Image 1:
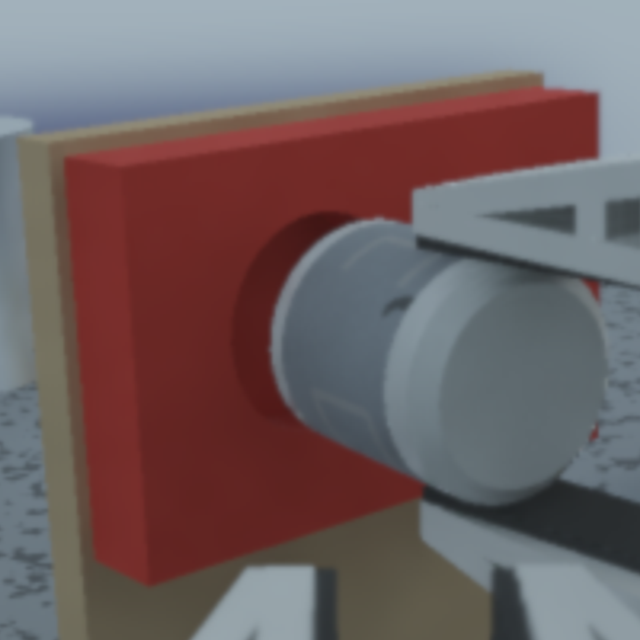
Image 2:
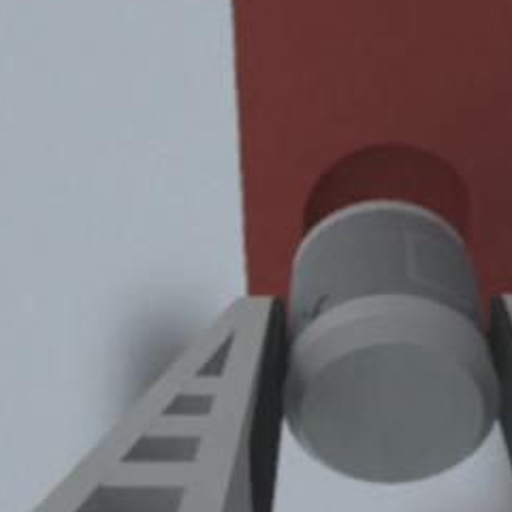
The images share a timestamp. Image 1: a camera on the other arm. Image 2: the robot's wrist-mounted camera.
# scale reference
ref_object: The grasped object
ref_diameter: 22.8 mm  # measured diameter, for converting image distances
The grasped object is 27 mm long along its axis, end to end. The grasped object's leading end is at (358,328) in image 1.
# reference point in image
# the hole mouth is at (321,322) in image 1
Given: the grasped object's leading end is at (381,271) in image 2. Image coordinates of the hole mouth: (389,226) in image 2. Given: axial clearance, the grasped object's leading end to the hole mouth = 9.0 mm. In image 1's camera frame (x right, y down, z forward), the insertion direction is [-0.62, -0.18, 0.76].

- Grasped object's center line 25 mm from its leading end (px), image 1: (509,381)
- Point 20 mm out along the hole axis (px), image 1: (451,356)
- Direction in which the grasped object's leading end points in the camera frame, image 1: [-0.51, -0.20, 0.84]
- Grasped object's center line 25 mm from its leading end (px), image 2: (390,401)
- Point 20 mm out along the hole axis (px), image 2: (397,291)
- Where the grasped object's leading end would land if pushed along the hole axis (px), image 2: (378,243)
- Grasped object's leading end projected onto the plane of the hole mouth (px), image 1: (302,313)

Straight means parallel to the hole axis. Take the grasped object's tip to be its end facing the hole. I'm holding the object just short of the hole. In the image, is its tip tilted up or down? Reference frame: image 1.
Up

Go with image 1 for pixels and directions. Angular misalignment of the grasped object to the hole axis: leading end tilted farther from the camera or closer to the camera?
Farther

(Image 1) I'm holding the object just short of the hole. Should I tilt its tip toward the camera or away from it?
Toward the camera.

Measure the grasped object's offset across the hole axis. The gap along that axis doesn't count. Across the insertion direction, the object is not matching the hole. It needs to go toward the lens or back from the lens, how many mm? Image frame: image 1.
Back from the lens, 2.8 mm.

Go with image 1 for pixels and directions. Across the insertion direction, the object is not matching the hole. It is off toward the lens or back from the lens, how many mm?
Toward the lens, 2.8 mm.
